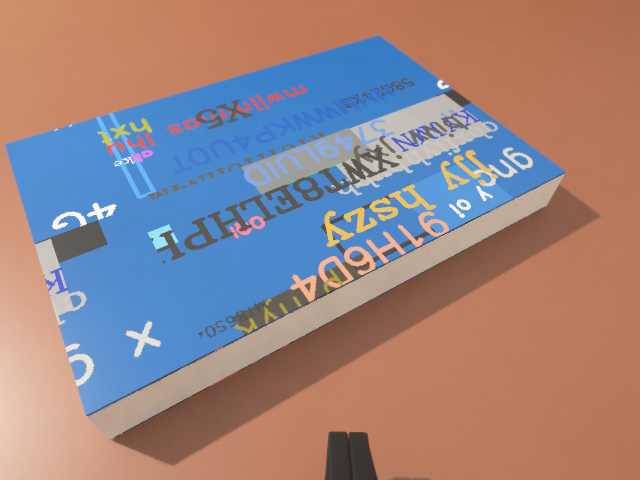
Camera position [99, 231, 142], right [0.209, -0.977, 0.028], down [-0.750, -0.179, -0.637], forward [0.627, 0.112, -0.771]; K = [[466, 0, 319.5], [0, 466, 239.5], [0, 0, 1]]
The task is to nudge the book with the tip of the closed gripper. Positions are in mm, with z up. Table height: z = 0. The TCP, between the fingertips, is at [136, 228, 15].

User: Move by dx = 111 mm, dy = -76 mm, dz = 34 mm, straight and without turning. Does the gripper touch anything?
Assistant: No.

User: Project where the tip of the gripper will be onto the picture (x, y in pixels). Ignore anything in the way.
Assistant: [636, 128]

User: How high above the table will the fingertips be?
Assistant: 49 mm

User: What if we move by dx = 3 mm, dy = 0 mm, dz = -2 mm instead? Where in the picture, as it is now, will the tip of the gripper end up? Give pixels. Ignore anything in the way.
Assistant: [348, 439]
